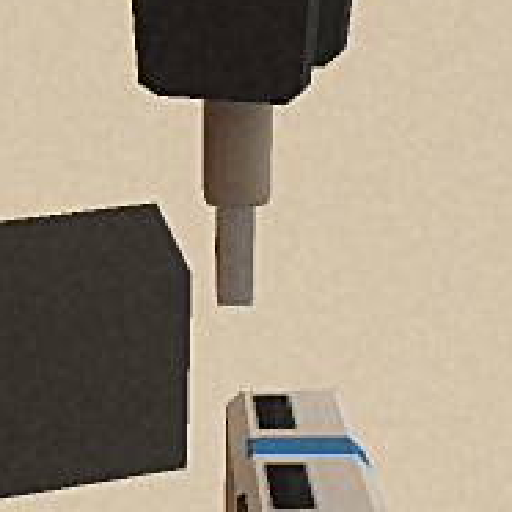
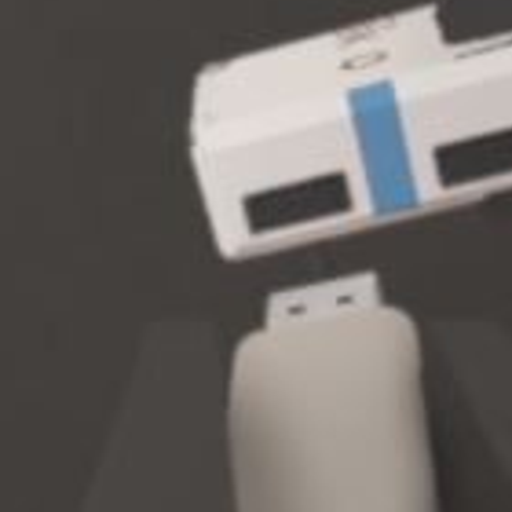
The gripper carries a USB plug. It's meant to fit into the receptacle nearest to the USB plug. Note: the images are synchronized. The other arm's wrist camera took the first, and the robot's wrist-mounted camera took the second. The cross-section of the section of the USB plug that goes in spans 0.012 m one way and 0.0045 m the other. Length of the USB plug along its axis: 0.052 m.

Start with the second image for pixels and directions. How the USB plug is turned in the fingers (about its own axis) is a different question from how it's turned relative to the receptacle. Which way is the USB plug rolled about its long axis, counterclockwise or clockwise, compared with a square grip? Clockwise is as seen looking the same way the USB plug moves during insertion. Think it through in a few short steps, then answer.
Across its tip, its midline runs from (273, 312) to (378, 289)
Square in the fingers, that would run from (271, 298) to (379, 303)
So it's rolled about 16° counterclockwise
So: counterclockwise

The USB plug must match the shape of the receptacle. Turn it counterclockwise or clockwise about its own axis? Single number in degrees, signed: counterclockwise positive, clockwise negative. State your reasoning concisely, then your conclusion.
Across its tip, its midline runs from (273, 312) to (378, 289)
Matched to the receptacle, that would run from (273, 311) to (378, 289)
So it's rolled about 0°
So: 0

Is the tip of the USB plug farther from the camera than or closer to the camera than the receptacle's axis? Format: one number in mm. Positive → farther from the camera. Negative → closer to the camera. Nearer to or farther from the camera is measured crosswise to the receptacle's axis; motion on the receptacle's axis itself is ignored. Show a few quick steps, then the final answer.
The second image: tip at (325, 300), receptacle at (297, 203)
The first image: tip at (233, 294), receptacle at (273, 412)
Let g be the gap along the axis, d the offset away from the second image's camera, and s the offset to the right in the second image
s ≈ 2.1 mm
In the second image it looks 11.1 mm out along the axis: 0.35 g + 0.94 d - 0.02 s = 11.1
In the first image it looks 14.8 mm out along the axis: 0.93 g + 0.02 d - 0.37 s = 14.8
Solving: g = 16.6 mm, d = 5.7 mm
So: 5.7

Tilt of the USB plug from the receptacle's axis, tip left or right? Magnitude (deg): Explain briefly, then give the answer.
Tip at (325, 300)
30 mm back along its center line: (325, 436)
If it were straight, that would be at (341, 432)
The difference has a component of 16.8 px left
At about 10.8 px/mm, that's 16.8 / 10.8 = 1.6 mm
Its rear end leans asin(1.6 / 30) = 3° that way, so its tip points right
So: 3° right

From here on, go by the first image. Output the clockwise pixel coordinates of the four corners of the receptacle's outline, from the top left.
(252, 395), (287, 395), (296, 429), (258, 429)

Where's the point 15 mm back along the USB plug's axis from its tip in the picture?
(235, 170)

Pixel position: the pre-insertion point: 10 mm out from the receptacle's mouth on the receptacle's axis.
(276, 341)

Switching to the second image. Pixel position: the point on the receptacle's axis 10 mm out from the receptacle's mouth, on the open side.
(299, 234)

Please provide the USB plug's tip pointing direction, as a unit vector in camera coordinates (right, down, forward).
[0.14, -0.46, 0.88]

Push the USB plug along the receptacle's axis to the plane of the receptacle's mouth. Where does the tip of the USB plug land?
(319, 245)

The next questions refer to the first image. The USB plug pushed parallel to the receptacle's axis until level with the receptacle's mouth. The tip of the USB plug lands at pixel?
(230, 416)
